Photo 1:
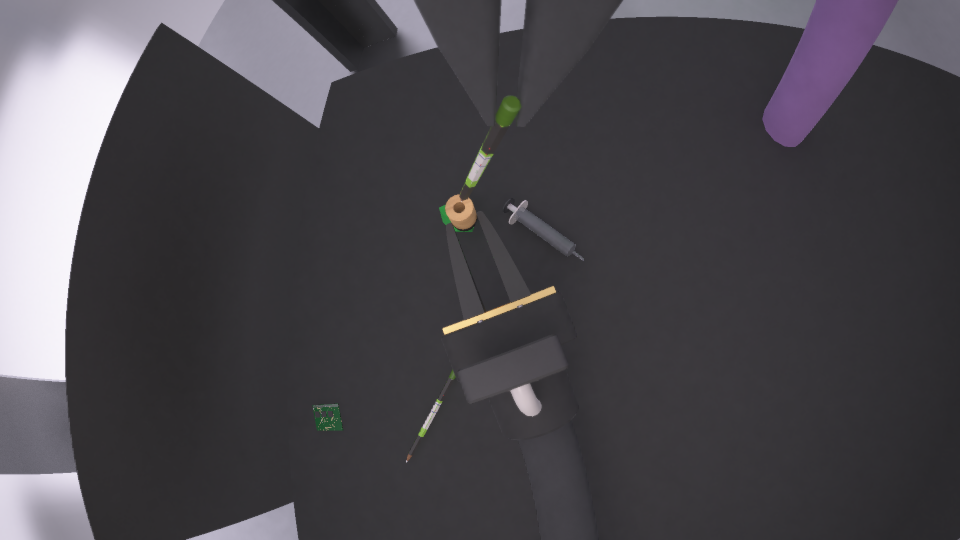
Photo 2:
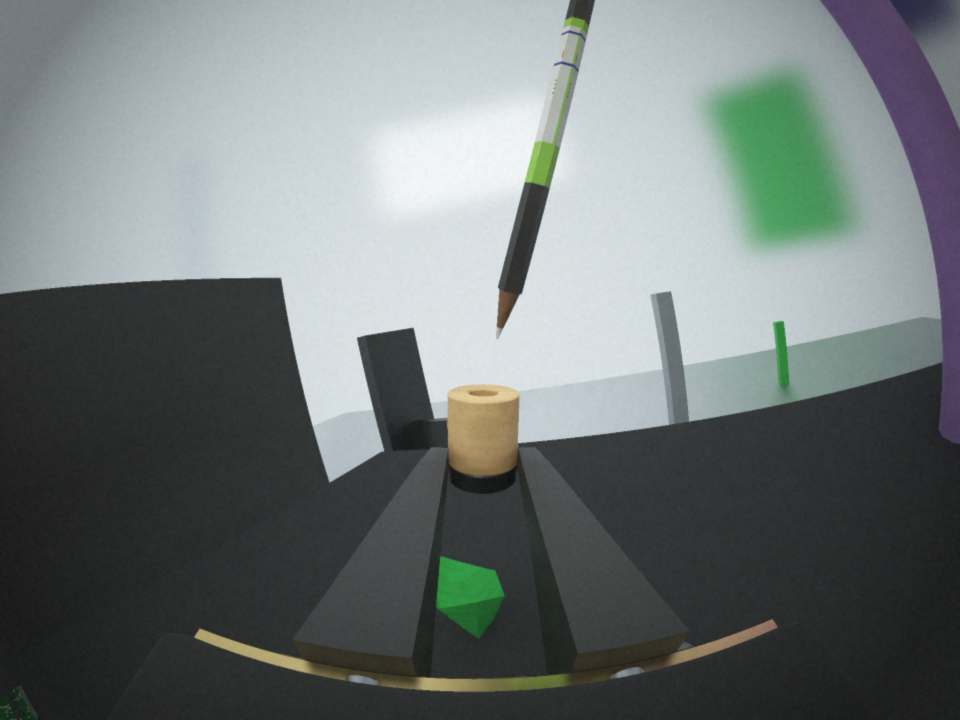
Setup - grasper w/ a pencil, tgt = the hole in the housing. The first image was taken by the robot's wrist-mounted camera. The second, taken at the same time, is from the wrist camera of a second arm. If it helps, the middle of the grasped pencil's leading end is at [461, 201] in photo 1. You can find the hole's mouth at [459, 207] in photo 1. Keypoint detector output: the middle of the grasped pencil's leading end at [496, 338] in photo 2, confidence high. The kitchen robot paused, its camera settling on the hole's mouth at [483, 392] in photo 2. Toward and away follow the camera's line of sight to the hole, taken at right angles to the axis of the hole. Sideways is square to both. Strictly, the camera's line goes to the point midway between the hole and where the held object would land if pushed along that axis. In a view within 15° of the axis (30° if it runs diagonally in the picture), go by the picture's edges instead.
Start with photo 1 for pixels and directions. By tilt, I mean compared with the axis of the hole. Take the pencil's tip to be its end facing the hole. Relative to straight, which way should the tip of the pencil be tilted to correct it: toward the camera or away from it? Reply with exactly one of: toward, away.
toward
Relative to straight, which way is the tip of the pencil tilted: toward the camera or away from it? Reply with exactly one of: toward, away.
away
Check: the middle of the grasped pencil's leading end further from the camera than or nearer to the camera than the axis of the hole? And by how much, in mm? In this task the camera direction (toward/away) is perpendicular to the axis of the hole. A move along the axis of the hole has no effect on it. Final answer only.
3.2 mm nearer
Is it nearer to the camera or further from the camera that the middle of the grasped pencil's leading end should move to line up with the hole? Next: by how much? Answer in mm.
3.2 mm further
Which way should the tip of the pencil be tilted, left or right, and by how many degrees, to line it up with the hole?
Right, 12.4 degrees
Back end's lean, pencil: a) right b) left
a
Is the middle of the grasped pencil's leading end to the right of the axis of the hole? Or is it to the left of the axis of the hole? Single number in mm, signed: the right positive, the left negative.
3.6
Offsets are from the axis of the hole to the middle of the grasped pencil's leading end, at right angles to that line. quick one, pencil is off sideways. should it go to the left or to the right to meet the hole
to the left
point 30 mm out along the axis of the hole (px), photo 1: [452, 193]
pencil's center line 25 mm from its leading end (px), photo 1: [466, 191]
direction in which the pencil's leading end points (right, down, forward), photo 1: [-0.18, 0.07, 0.98]
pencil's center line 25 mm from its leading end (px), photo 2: [518, 257]
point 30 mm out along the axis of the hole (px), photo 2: [484, 296]
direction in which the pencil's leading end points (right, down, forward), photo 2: [-0.23, 0.91, 0.34]
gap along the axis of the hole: 17.2 mm
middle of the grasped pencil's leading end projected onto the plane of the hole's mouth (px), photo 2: [496, 394]
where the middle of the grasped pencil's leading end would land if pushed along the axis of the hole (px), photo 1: [464, 208]
